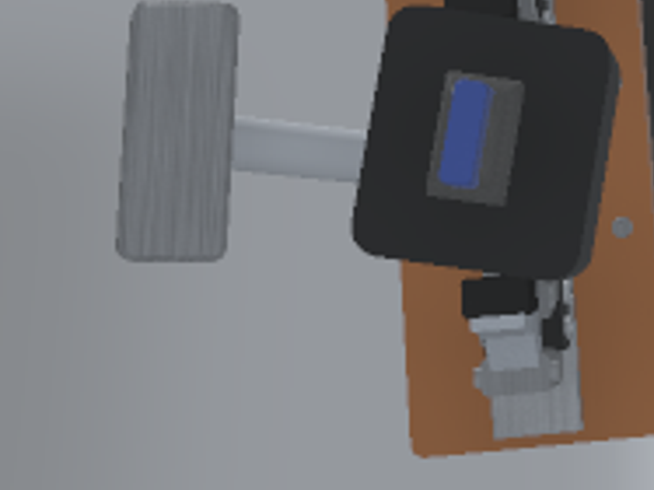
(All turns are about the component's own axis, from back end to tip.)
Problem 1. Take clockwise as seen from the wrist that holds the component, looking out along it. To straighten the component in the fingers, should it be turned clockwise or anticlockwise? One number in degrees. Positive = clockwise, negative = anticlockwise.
13.3
